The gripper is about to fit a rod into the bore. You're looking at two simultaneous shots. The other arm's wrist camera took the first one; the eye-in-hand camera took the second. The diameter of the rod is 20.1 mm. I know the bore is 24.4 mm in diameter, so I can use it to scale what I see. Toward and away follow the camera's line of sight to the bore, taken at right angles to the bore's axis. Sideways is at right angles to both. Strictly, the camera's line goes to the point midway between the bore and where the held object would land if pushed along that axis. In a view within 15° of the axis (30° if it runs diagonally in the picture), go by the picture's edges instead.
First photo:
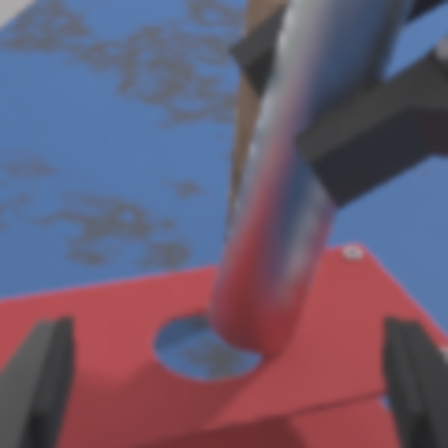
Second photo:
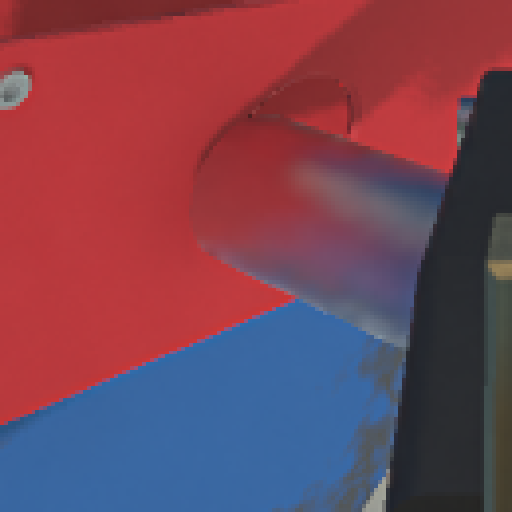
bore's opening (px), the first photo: (207, 341)
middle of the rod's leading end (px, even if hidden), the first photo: (250, 323)
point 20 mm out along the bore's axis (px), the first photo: (214, 264)
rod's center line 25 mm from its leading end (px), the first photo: (274, 245)
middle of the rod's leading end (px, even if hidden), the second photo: (243, 183)
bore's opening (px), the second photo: (292, 154)
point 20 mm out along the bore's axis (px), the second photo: (379, 222)
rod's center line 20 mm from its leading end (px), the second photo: (336, 220)
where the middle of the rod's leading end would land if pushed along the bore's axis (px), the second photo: (234, 175)
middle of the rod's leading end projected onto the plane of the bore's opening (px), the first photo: (249, 332)

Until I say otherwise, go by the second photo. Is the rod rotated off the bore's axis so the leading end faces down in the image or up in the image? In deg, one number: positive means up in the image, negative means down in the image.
-11

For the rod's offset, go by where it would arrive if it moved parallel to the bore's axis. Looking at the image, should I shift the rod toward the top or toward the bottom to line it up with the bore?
Shift it toward the top of the image.

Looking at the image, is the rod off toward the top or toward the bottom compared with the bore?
It's off toward the bottom of the image.

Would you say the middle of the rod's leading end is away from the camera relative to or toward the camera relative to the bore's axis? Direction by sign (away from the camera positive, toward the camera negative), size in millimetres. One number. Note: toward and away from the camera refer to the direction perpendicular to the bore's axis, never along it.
-7.4

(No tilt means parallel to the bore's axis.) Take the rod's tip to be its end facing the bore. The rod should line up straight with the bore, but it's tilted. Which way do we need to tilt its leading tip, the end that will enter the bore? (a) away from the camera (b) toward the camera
b

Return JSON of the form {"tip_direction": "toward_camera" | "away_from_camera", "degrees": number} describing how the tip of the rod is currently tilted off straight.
{"tip_direction": "away_from_camera", "degrees": 10}

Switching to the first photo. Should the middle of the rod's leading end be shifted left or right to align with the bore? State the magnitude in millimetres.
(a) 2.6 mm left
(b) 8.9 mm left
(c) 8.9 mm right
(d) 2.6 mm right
b

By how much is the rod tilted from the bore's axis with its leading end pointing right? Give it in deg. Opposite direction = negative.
-7
